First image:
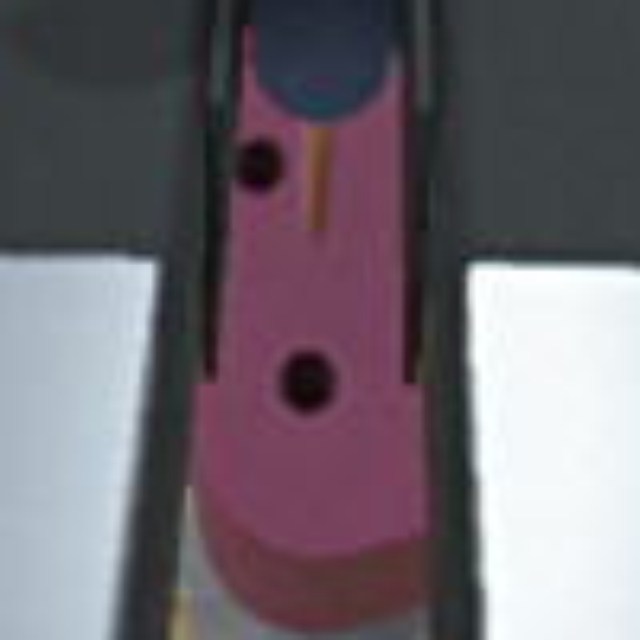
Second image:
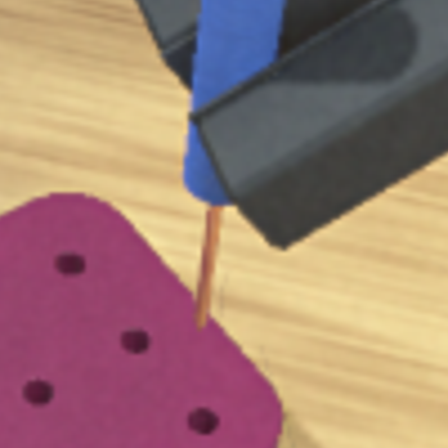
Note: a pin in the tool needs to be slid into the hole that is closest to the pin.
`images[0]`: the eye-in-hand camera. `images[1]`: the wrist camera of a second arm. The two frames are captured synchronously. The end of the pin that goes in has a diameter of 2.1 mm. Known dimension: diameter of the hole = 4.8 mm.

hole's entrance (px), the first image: [308, 381]
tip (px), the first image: [314, 239]
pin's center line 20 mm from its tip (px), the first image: [319, 131]
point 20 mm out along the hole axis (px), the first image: [311, 294]
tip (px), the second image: [199, 330]
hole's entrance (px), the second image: [203, 420]
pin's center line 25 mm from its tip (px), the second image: [214, 217]
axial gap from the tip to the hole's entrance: 23.5 mm
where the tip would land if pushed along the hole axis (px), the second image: [186, 424]
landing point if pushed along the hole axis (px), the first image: [310, 346]
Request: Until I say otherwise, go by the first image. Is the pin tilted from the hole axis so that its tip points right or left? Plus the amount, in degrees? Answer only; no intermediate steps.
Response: 0°
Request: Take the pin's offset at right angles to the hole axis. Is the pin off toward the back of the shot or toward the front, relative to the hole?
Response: Toward the back
